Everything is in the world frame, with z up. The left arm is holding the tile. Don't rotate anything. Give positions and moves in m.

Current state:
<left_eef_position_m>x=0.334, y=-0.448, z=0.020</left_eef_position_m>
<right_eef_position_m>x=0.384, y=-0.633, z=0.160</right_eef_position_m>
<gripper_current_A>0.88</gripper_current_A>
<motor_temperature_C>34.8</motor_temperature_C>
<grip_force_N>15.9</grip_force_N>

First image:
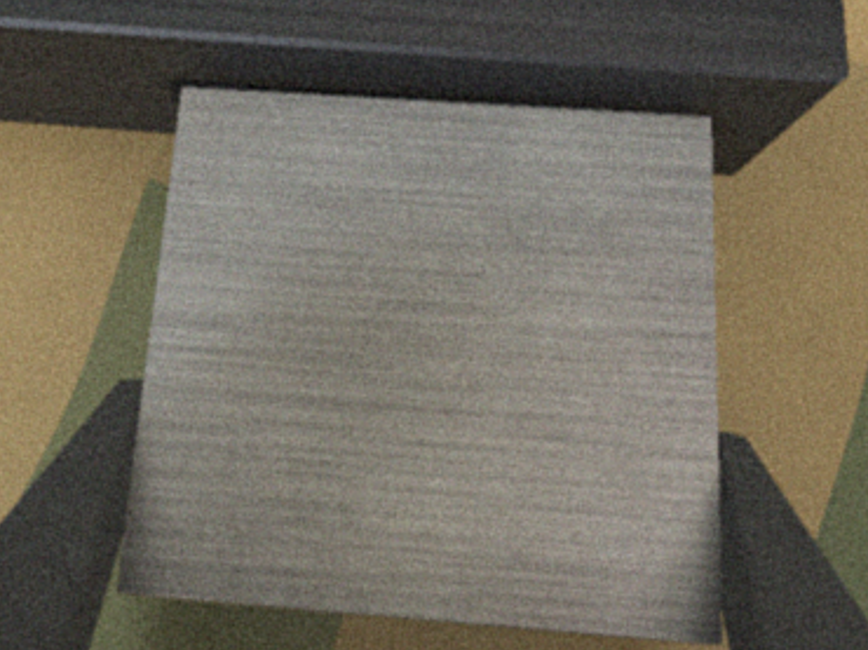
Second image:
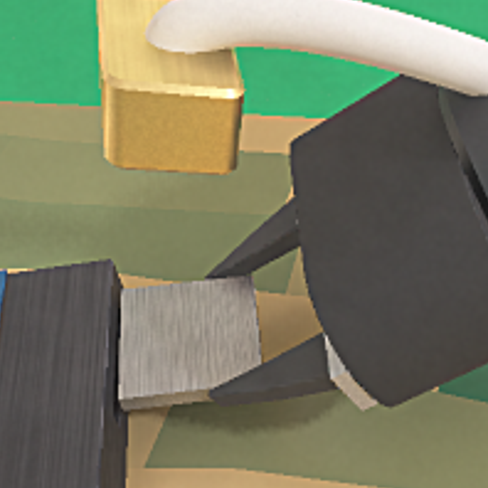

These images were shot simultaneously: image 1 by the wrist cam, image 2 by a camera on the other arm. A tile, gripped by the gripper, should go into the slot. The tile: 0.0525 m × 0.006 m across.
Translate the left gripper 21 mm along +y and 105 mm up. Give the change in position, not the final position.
x=0.000, y=0.021, z=0.105
